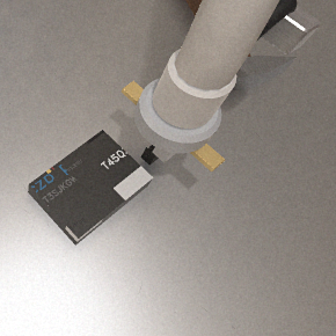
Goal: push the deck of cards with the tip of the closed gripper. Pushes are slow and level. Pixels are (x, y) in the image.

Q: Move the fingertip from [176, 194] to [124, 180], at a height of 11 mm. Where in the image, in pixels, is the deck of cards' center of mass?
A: [89, 185]

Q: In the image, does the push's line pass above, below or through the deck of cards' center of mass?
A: Above it

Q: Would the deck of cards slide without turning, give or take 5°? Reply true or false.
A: false
